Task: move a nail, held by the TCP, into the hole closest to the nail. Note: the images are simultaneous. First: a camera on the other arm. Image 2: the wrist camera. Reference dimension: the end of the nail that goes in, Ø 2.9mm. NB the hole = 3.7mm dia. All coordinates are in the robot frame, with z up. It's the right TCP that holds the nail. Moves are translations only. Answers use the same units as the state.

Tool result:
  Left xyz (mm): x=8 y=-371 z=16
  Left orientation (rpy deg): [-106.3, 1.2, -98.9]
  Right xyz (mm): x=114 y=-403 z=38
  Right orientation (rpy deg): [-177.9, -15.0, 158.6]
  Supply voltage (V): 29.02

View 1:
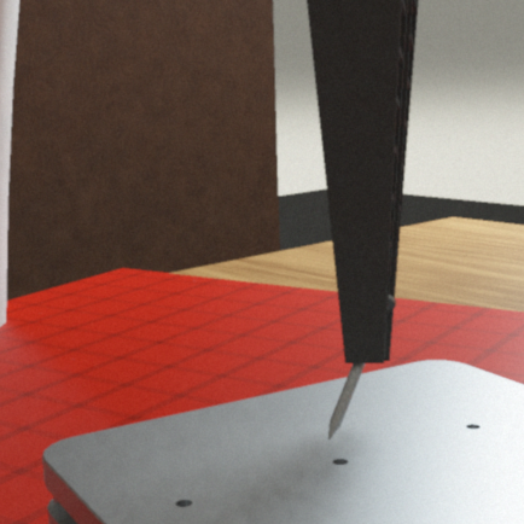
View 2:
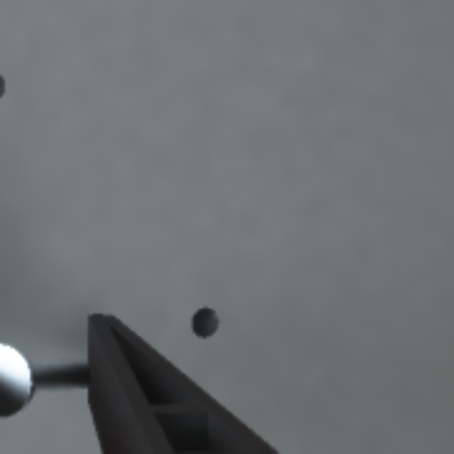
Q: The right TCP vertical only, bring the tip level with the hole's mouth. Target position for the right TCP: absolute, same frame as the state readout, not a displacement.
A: x=114 y=-403 z=36
